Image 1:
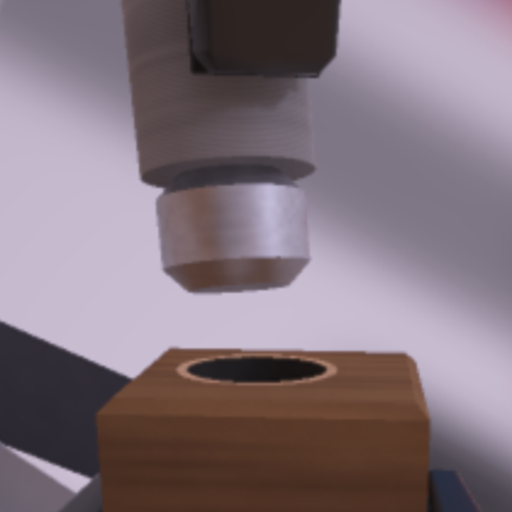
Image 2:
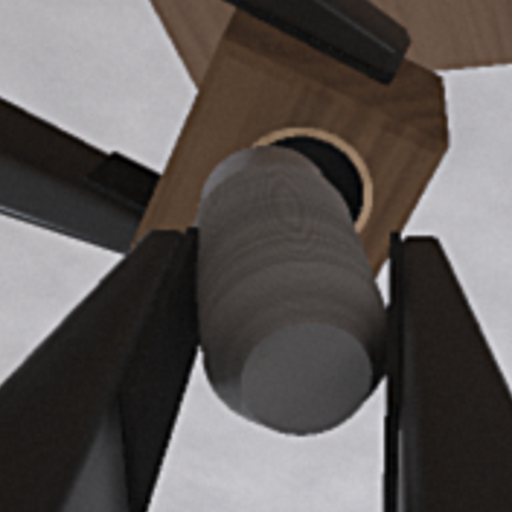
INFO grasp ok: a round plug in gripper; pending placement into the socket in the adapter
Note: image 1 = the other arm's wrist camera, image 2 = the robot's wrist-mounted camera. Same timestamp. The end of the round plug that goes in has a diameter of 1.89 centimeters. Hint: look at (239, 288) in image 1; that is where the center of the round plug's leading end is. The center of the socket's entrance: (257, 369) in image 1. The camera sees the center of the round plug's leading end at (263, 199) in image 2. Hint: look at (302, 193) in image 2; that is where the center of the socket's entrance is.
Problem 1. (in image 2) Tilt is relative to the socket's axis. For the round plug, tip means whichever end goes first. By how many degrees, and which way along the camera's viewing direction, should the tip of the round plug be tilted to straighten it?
3.3° toward the camera
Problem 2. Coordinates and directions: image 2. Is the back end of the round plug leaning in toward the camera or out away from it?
toward
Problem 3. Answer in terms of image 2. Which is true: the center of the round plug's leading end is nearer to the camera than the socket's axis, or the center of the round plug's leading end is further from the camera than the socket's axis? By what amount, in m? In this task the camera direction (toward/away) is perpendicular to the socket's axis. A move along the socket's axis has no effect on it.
Nearer, 0.003 m
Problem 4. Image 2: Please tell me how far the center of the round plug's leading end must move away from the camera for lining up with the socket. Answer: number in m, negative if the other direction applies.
0.003
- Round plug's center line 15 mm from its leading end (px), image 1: (227, 166)
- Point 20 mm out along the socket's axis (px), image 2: (291, 249)
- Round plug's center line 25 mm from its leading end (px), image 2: (281, 274)
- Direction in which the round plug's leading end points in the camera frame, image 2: [-0.17, -0.46, 0.87]
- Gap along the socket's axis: 0.012 m
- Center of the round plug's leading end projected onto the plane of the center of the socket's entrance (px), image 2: (271, 170)
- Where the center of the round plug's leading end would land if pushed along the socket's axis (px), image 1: (241, 377)
